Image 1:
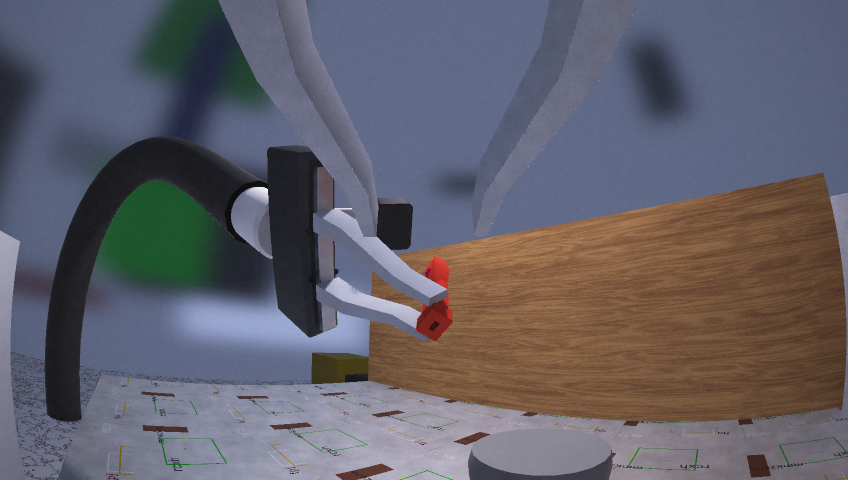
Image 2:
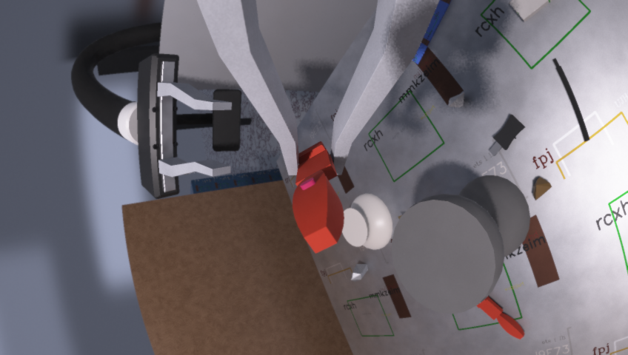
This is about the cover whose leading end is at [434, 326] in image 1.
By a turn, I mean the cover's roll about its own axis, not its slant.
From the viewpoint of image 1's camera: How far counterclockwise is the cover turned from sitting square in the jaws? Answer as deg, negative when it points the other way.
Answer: -30

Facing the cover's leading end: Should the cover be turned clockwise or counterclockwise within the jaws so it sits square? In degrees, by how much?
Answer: 30° counterclockwise

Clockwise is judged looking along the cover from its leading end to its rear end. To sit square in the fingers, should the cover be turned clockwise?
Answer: No
